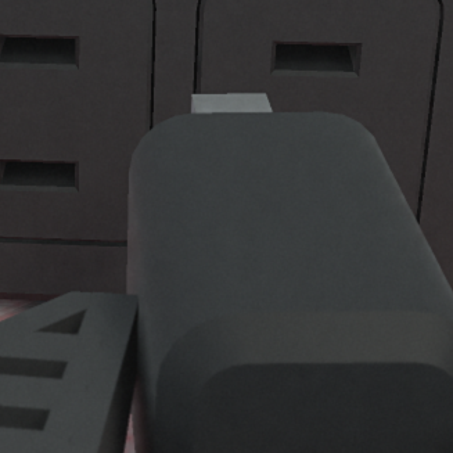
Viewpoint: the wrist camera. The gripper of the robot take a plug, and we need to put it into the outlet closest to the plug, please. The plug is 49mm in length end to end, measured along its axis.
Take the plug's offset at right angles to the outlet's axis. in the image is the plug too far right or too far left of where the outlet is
too far left

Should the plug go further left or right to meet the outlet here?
right

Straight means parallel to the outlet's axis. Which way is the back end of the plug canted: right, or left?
It's canted right.

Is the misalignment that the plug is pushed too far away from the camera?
No

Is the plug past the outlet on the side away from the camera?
No
